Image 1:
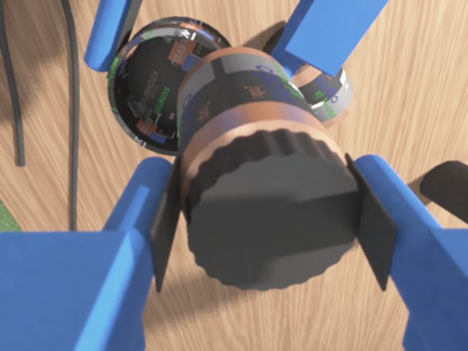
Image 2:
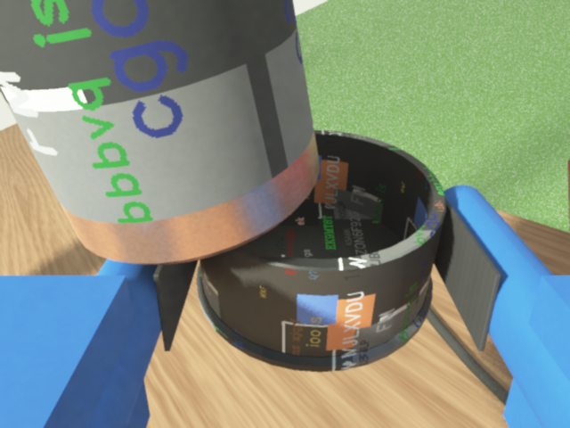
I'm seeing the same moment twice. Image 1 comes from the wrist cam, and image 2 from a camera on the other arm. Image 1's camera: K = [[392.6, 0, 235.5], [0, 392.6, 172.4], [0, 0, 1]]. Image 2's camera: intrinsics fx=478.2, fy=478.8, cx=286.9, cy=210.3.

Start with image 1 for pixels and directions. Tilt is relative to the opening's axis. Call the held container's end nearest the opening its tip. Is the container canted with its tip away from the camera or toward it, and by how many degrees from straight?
Tip toward the camera, 4°
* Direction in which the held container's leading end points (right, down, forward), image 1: [-0.14, -0.56, 0.82]
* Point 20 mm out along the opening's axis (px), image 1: (165, 113)
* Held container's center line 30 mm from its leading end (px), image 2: (150, 36)
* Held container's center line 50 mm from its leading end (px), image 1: (257, 170)
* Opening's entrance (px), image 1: (173, 97)
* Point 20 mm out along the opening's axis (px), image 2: (320, 99)

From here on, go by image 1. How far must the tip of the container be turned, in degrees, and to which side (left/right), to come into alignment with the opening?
10 degrees, right
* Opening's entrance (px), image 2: (317, 184)
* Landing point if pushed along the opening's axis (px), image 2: (204, 214)
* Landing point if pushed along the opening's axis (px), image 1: (235, 99)
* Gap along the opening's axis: 5.4 mm
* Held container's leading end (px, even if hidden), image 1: (235, 103)

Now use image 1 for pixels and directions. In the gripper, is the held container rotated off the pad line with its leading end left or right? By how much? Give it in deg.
Left, 8°
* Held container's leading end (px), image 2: (201, 191)
